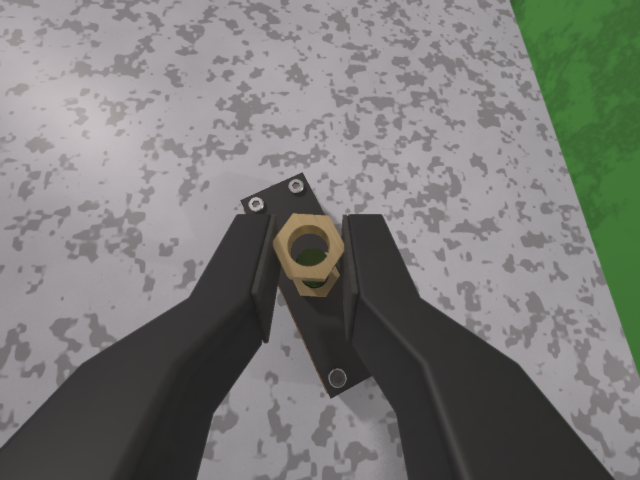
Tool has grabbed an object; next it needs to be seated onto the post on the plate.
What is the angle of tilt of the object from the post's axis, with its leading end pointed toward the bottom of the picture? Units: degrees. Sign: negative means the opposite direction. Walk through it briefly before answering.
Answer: Leading end at [309, 251]
10 mm back along its center line: [308, 243]
If it were straight, that would be at [308, 244]
The difference has a component of 0.4 px toward the top of the picture
At about 4.04 px/mm, that's 0.4 / 4.04 = 0.1 mm
Its rear end leans asin(0.1 / 10) = 1° that way, so its leading end points toward the bottom of the picture
Answer: 1
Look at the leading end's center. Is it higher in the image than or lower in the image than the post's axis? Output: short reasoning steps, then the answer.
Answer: Leading end at [309, 251], post at [312, 264]
Gap along the axis ≈ 0.3 mm
Pushed straight on, it lands at [309, 251]
Its miss has a component of 12.9 px toward the top of the picture
Scale that way ≈ 3.56 px/mm
Offset = 12.9 / 3.56 = 3.6 mm
Answer: higher
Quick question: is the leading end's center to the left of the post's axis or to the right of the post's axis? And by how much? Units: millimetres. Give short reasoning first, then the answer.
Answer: Leading end at [309, 251], post at [312, 264]
Gap along the axis ≈ 0.3 mm
Pushed straight on, it lands at [309, 251]
Its miss has a component of 3.0 px left
Scale that way ≈ 3.59 px/mm
Offset = 3.0 / 3.59 = 0.8 mm
Answer: left, 0.8 mm
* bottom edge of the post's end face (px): [312, 282]
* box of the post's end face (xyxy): [295, 247, 329, 282]
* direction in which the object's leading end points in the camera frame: [-0.01, 0.23, 0.97]
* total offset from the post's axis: 3.7 mm
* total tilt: 1 degree
